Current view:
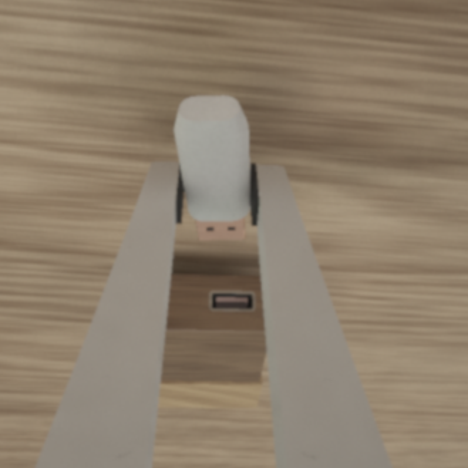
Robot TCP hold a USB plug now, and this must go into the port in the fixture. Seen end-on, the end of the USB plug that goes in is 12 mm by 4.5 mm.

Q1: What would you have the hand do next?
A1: Tilt the USB plug's tail end 5 degrees right and 4 degrees away from the camera, pivoting on its tip. Shift the USB plug 5 mm right. Then guide it straight in.
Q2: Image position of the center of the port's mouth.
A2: [232, 301]
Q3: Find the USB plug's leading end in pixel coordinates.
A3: [222, 232]
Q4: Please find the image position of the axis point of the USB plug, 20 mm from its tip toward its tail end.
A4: [217, 188]
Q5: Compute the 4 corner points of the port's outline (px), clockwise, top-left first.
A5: [211, 292], [252, 293], [253, 309], [211, 308]
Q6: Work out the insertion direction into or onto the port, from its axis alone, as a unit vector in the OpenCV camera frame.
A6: [-0.06, 0.68, 0.73]
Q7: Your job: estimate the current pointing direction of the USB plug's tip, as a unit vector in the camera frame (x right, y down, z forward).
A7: [0.03, 0.64, 0.77]
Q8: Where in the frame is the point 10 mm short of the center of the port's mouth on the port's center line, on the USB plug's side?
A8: [234, 285]
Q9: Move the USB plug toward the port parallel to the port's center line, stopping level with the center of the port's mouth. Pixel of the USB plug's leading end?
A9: [216, 300]
